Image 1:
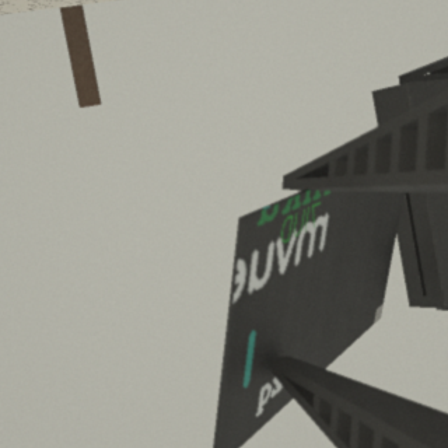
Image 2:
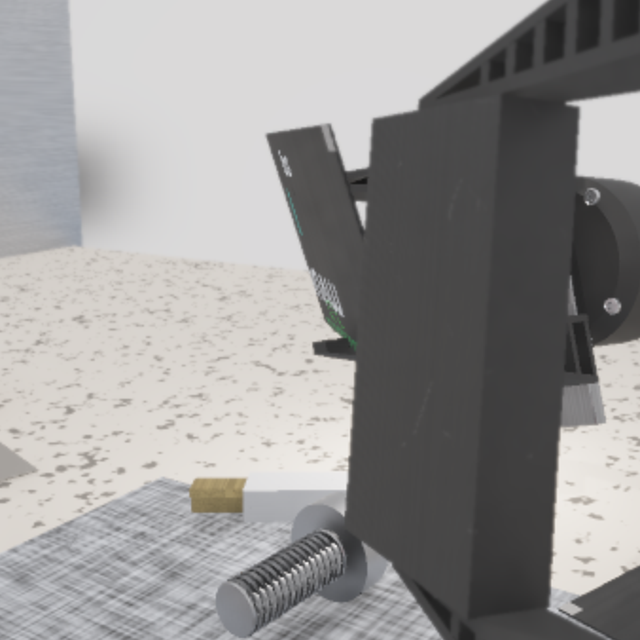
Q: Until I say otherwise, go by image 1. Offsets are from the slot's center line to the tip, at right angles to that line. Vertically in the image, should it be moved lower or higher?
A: Higher
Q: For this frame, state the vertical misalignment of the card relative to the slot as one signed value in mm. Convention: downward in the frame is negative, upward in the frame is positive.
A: -6.1 mm
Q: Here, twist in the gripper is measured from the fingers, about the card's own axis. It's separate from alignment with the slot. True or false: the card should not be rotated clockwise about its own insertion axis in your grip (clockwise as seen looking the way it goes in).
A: True
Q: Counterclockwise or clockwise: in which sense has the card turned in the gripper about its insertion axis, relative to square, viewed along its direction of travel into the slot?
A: Clockwise
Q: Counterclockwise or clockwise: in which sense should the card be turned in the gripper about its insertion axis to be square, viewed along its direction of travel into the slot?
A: Counterclockwise
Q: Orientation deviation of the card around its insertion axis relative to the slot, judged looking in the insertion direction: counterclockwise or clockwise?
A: clockwise
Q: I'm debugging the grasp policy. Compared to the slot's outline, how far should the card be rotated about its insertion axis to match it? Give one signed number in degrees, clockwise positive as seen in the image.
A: -23°
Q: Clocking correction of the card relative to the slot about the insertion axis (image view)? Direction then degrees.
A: CCW 23 deg
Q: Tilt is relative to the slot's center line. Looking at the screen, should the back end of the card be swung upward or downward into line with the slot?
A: upward
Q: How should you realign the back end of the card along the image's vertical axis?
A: Tilt it up
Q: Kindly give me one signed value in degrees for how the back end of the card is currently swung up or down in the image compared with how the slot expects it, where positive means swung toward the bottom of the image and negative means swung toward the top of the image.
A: +6°
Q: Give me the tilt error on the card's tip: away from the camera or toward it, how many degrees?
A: Away from the camera, 11°
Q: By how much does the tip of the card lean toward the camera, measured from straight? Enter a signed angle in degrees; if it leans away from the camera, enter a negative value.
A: -11°
